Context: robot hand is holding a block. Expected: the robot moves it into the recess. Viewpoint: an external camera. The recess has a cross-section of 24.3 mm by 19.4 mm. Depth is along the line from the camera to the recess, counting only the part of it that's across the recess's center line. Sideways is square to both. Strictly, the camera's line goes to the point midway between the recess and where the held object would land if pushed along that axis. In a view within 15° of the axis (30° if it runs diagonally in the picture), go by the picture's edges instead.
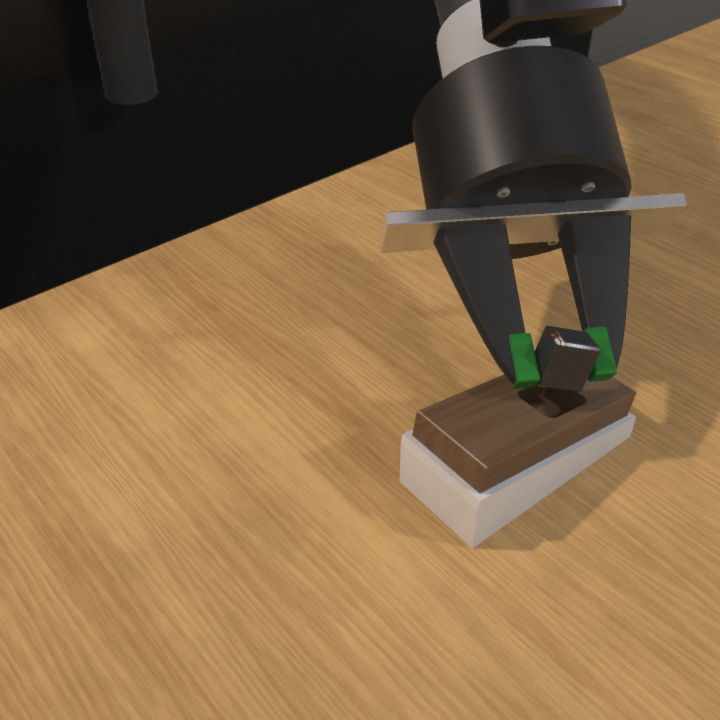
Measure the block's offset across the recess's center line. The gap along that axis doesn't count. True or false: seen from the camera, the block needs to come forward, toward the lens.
False
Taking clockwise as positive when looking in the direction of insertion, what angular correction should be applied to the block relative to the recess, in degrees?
-29°
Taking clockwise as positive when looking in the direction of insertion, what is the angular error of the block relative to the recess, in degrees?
29°
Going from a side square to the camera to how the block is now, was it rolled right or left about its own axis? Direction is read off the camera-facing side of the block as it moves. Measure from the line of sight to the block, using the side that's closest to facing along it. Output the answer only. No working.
right
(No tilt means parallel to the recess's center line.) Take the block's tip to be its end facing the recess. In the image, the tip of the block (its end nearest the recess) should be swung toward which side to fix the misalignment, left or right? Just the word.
right
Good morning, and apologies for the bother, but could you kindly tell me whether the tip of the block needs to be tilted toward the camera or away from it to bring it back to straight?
Away
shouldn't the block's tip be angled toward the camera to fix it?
no
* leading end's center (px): (553, 380)
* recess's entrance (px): (552, 397)
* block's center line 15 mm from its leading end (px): (568, 348)
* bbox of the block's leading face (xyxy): [528, 369, 578, 392]
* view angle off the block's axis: 65 degrees
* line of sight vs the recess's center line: 56 degrees
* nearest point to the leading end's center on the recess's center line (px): (558, 378)
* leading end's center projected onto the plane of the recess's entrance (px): (547, 399)
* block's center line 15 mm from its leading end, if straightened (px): (563, 349)
